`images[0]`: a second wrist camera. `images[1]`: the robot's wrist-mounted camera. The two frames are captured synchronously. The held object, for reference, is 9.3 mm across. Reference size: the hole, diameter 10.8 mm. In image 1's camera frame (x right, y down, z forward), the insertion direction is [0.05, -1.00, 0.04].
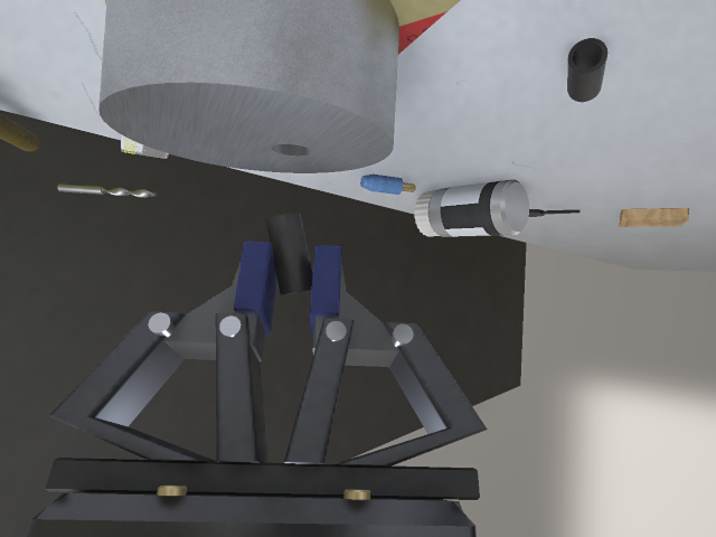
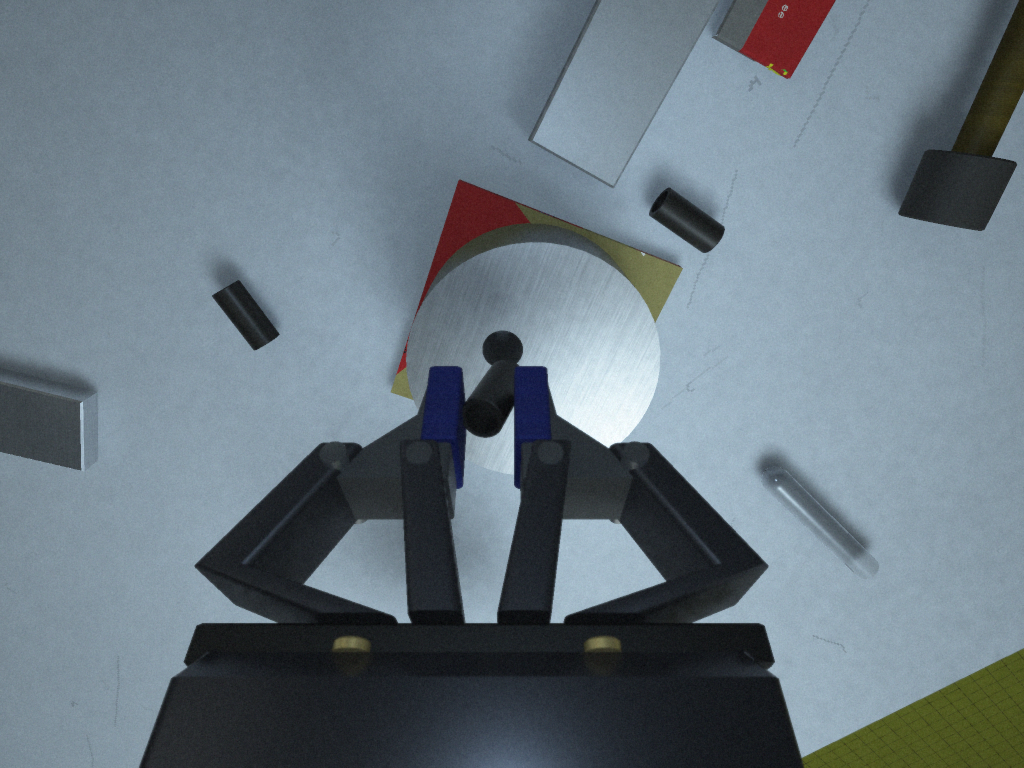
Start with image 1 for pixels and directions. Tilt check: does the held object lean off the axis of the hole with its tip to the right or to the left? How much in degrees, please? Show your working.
Tip at (283, 217)
20 mm back along its center line: (298, 292)
If it were straight, that would be at (278, 293)
The difference has a component of 19.6 px to the right
At about 3.89 px/mm, that's 19.6 / 3.89 = 5.0 mm
Its rear end leans asin(5.0 / 20) = 14° that way, so its tip points to the left
So: Left, 14°
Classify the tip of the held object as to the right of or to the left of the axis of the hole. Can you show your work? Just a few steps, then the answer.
Tip at (283, 217), hole at (291, 150)
Gap along the axis ≈ 17.9 mm
Pushed straight in, it lands at (287, 149)
Its miss has a component of 4.7 px to the left
Scale that way ≈ 3.86 px/mm
Offset = 4.7 / 3.86 = 1.2 mm
So: Left
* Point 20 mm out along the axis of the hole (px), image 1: (287, 225)
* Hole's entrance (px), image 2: (502, 349)
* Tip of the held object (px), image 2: (506, 377)
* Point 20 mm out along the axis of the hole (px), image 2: (501, 381)
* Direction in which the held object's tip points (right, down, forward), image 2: [0.26, -0.41, 0.87]
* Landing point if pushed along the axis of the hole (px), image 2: (507, 349)
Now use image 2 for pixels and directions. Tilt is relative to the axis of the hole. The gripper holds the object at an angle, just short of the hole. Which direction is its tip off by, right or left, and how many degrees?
Right, 15 degrees
